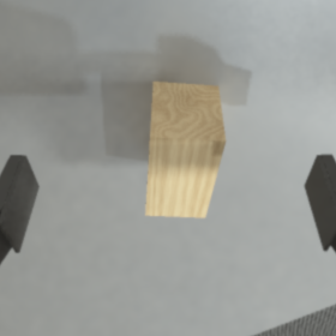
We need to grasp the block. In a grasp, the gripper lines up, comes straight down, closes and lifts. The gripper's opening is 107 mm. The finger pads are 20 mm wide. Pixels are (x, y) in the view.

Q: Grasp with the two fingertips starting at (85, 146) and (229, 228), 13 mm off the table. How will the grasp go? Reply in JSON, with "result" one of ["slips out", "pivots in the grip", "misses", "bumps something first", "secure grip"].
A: {"result": "slips out"}
